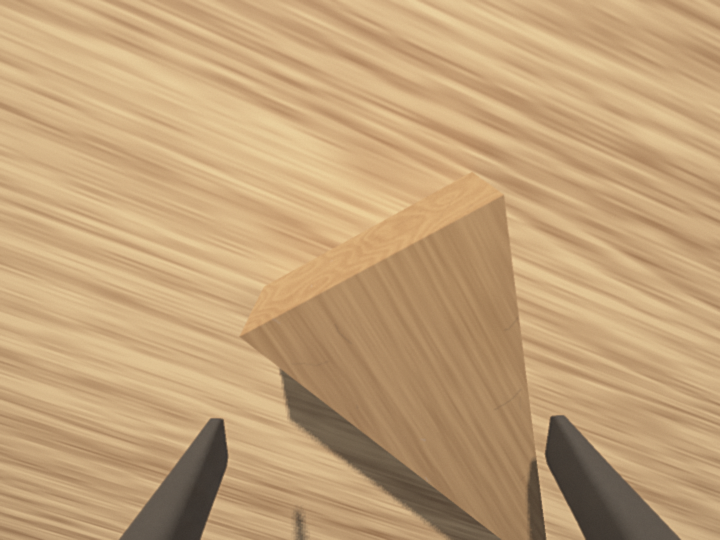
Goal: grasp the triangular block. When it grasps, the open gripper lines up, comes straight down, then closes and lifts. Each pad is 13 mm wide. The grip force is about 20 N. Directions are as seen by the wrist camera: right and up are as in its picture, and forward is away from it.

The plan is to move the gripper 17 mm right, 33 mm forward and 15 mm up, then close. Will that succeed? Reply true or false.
false

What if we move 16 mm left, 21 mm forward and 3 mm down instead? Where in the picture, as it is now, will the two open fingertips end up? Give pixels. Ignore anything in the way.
(187, 421) and (455, 419)
